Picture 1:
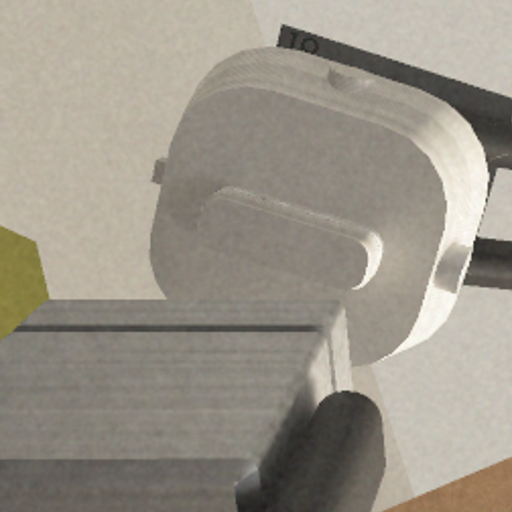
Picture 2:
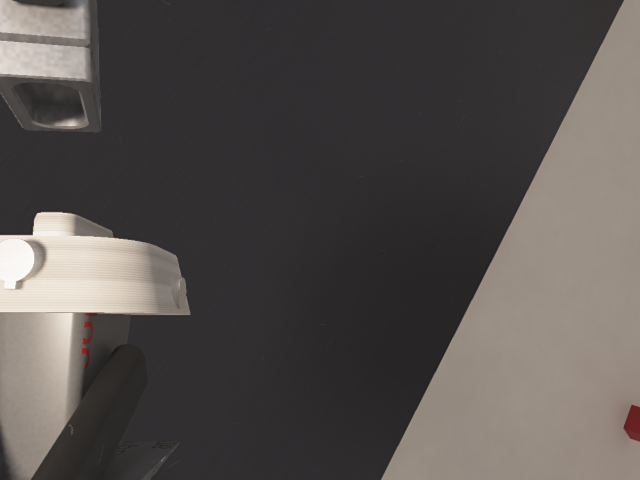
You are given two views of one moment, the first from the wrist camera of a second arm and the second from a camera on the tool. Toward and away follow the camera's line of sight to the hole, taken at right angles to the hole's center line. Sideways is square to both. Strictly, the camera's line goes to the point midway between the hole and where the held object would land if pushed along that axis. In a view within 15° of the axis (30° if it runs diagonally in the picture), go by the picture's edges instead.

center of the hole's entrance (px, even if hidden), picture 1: [203, 365]
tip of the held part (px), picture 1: [283, 244]
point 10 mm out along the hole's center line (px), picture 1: [229, 329]
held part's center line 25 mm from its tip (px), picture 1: [331, 199]
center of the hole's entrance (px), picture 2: [53, 108]
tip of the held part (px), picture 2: [77, 223]
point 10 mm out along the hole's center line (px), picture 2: [54, 148]
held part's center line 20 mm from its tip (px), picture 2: [71, 308]
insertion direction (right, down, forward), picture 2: [-0.07, -0.99, 0.09]
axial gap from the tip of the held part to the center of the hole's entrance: 29 mm
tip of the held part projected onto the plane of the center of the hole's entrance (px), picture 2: [74, 106]
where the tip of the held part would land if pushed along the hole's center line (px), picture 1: [218, 332]
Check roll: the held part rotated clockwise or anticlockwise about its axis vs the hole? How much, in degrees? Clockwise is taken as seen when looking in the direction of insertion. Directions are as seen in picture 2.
18 degrees anticlockwise
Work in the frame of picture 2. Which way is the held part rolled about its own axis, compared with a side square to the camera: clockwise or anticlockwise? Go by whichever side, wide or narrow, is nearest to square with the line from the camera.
anticlockwise
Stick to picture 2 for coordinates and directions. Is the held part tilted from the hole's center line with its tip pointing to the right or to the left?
right
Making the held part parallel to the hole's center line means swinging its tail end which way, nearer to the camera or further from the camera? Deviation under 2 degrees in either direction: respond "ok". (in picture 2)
ok
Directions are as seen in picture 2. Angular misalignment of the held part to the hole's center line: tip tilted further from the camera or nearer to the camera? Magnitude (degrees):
1 degree further
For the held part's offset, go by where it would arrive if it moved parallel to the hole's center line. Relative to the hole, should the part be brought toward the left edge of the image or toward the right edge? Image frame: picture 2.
It should be brought toward the left edge.
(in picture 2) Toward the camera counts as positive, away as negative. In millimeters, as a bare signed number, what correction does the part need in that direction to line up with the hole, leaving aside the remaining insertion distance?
-3
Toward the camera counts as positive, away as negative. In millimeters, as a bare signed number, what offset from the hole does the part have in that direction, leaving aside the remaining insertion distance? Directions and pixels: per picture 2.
3
